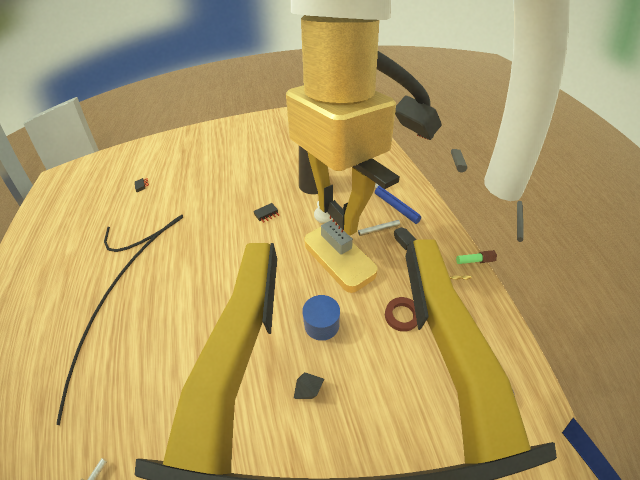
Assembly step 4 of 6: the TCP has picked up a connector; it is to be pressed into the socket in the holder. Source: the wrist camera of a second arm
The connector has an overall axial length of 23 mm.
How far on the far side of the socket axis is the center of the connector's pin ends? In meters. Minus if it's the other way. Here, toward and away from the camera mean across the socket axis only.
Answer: 0.0013
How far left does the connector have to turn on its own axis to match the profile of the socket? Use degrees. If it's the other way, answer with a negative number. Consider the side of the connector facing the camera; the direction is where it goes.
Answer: 0
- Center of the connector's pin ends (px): x=336, y=224
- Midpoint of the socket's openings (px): x=336, y=231
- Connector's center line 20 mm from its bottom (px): x=339, y=211
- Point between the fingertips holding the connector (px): x=337, y=219
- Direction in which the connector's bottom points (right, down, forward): [-0.14, 0.59, 0.79]
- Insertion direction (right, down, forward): [0.01, 0.67, 0.74]
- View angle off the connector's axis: 41°
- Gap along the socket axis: 0.0092 m
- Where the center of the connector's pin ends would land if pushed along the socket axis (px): x=336, y=231
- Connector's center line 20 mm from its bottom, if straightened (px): x=336, y=210
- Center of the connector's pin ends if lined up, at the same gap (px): x=336, y=225
